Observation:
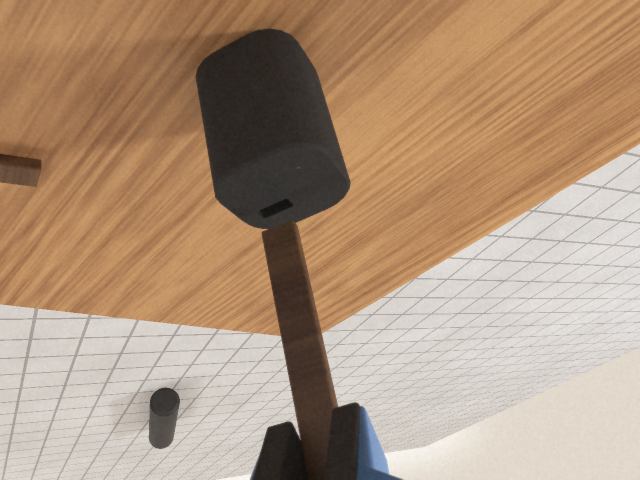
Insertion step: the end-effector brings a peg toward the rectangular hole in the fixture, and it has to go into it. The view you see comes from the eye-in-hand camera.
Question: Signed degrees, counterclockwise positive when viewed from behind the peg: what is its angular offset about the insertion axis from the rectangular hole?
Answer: -4.9
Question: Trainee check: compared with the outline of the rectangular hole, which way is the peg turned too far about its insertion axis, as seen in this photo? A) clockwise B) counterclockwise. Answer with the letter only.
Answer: A
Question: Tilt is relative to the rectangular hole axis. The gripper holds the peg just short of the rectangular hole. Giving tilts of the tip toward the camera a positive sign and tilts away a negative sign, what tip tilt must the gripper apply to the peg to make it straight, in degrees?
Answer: -1.9°
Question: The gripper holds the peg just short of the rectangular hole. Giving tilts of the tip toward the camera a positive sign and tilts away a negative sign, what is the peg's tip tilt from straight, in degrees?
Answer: +1.9°
